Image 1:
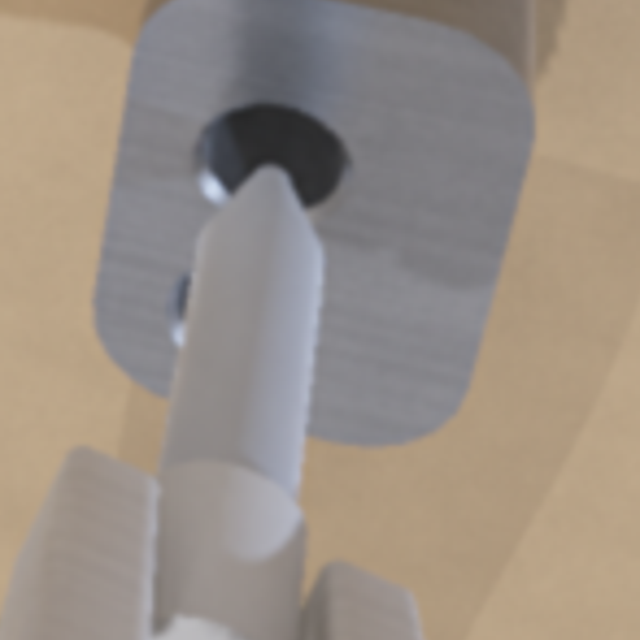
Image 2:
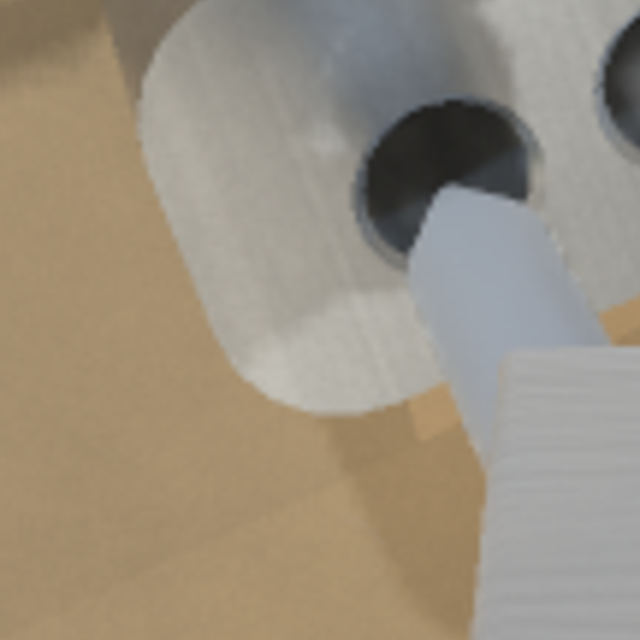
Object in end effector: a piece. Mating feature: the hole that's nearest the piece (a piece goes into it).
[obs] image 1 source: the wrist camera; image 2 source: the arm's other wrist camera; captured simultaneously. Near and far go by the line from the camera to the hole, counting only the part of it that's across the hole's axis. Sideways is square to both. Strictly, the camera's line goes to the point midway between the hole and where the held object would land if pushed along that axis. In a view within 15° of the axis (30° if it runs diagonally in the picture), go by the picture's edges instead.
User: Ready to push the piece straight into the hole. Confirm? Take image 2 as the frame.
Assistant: Yes. It's lined up and straight, so push it straight in.
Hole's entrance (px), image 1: [272, 166]
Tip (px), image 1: [271, 177]
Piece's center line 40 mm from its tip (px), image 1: [219, 537]
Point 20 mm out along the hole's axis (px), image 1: [249, 326]
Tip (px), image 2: [451, 203]
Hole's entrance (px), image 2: [450, 188]
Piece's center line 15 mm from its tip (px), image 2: [501, 307]
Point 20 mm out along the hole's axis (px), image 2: [518, 327]
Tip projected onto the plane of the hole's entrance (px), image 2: [444, 190]
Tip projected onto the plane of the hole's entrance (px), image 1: [273, 162]
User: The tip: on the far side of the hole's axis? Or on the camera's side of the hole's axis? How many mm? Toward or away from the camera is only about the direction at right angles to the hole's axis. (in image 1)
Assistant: Camera's side, 0.4 mm
